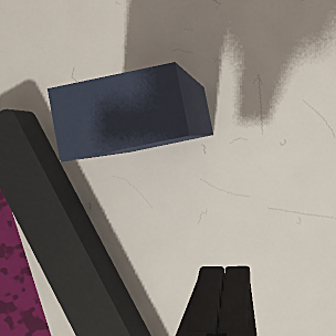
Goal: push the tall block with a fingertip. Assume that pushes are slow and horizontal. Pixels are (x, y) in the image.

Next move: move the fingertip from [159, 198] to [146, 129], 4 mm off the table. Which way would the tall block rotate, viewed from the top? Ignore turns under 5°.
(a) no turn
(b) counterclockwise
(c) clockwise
c
